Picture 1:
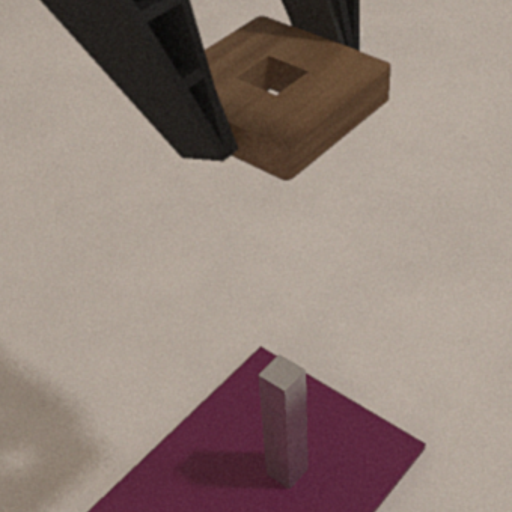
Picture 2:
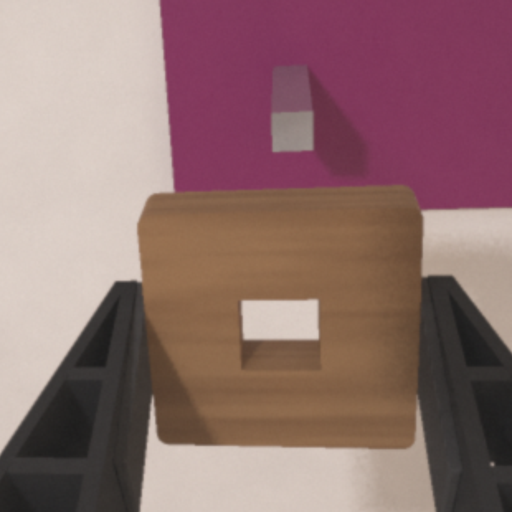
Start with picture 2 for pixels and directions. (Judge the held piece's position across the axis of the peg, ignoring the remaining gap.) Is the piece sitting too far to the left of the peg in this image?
Yes
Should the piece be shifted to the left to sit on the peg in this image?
No
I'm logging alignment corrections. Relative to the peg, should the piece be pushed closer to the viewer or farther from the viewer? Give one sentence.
It should be pushed closer to the viewer.
